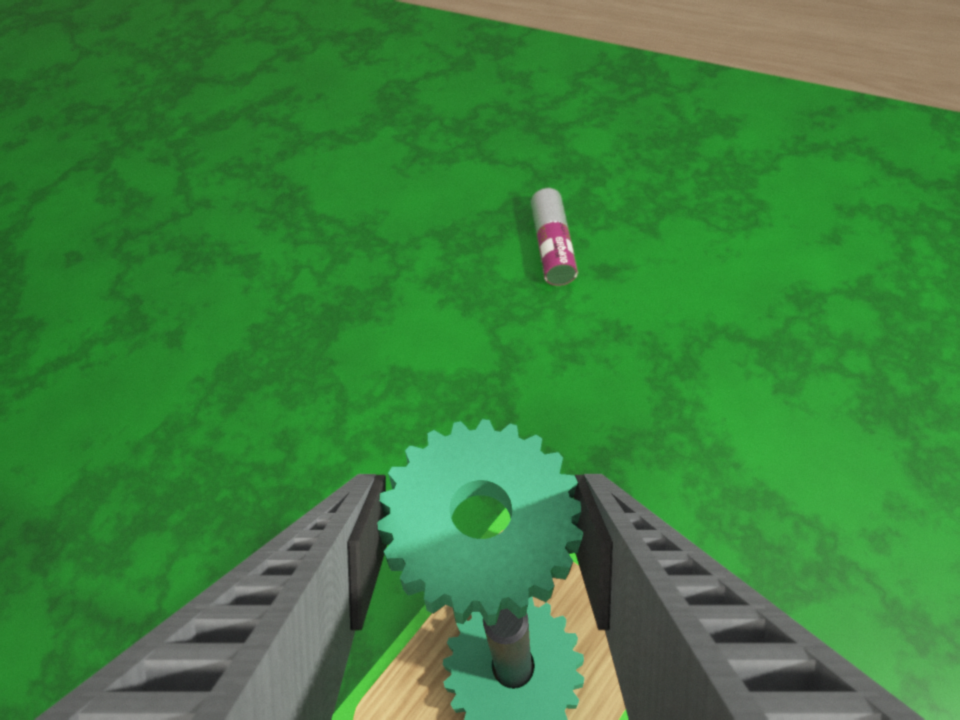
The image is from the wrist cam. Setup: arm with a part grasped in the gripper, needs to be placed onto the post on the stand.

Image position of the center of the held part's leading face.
(480, 523)
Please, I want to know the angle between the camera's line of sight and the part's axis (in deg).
22°
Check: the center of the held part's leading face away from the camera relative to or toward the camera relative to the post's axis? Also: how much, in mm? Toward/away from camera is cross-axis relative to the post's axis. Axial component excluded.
away, 12.7 mm
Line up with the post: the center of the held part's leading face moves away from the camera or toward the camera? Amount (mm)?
toward, 12.7 mm
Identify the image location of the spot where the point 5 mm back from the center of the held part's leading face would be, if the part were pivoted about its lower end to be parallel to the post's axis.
(478, 513)
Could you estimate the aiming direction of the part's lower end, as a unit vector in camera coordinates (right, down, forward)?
[0.00, 0.58, 0.82]
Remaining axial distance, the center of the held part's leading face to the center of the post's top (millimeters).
Hard to tell from nearly end-on: about 13 to 30 mm. A look from the side would settle it.
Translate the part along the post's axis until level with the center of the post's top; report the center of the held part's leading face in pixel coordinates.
(488, 564)
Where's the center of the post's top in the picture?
(505, 618)
